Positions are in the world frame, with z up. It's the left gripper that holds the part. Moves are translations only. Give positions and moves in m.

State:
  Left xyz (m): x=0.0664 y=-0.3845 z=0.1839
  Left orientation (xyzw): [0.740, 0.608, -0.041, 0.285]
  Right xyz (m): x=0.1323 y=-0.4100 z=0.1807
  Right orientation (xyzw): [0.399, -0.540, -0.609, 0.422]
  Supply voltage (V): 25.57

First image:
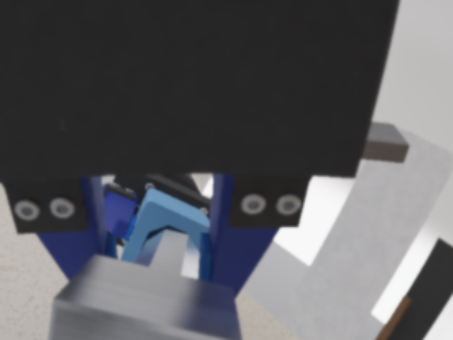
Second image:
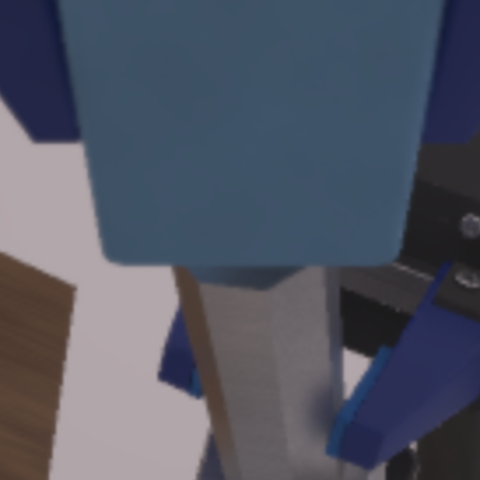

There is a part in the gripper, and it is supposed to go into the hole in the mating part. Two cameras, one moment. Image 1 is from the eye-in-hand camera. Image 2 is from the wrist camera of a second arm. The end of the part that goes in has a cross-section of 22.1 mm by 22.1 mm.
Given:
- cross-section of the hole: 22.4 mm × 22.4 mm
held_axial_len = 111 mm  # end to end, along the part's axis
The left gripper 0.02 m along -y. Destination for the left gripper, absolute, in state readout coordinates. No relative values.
x=0.0664 y=-0.4045 z=0.1839

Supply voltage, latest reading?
25.57 V
